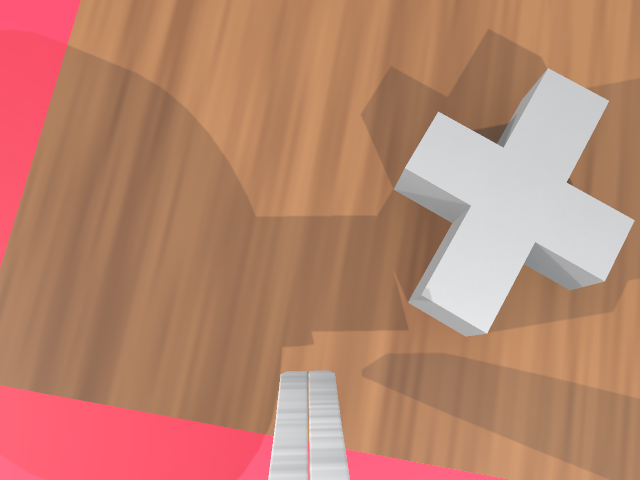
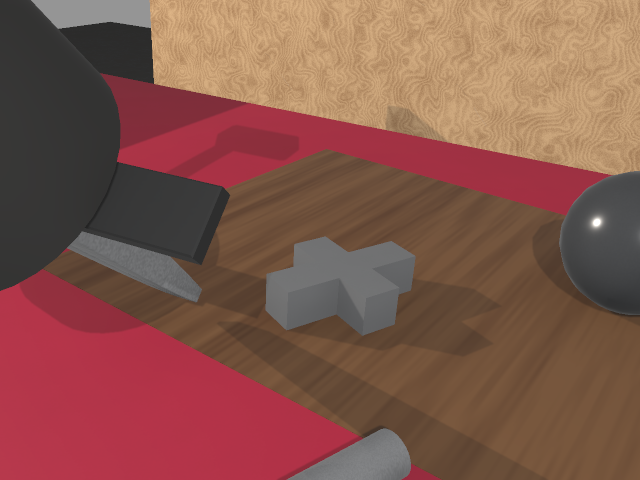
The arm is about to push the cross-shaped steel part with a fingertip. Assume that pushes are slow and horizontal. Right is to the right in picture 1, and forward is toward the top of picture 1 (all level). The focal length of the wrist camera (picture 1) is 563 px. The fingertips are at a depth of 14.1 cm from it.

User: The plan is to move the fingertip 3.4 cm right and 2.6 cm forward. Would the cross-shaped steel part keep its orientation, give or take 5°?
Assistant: Yes.

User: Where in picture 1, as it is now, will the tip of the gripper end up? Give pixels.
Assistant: (437, 276)
